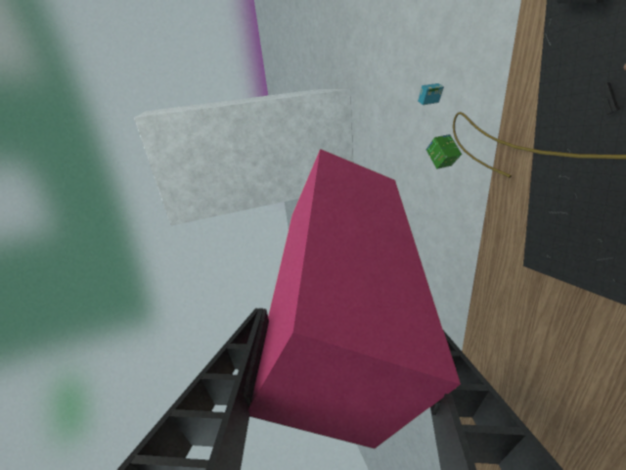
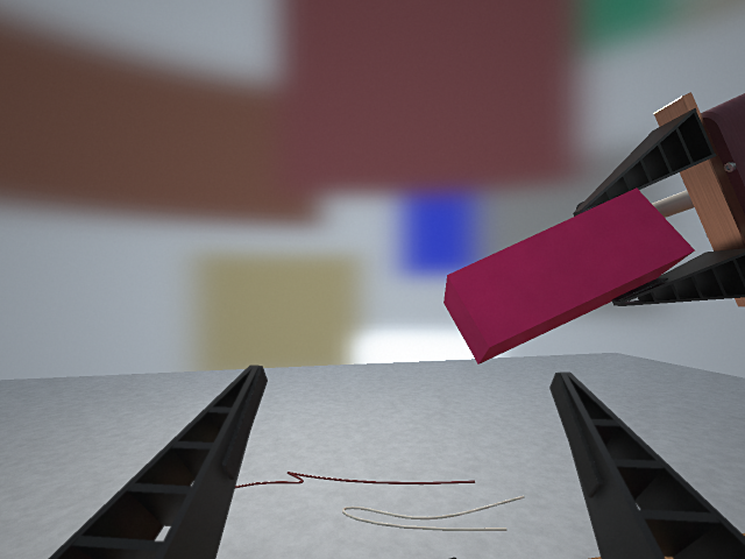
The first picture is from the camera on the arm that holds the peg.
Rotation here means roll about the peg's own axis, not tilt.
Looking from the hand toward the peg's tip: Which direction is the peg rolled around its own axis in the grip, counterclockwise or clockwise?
clockwise
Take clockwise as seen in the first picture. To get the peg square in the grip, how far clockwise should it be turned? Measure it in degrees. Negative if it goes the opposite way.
-24
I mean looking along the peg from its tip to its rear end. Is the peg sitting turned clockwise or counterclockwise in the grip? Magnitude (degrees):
counterclockwise, 24 degrees
